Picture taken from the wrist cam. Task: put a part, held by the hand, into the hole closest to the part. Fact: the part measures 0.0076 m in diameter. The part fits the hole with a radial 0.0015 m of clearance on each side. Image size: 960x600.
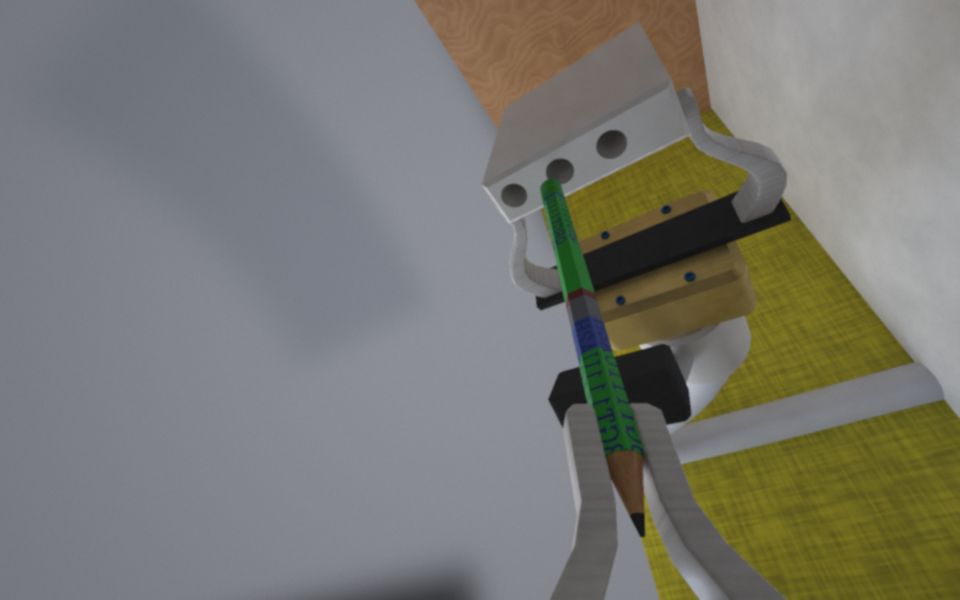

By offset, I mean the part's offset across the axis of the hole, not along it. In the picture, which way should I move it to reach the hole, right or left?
right
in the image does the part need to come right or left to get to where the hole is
right
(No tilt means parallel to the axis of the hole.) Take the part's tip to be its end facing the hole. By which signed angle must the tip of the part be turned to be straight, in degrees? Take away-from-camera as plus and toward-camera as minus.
-3°
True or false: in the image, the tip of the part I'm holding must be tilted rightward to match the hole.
True
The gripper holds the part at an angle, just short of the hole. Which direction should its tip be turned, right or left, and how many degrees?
Right, 8 degrees
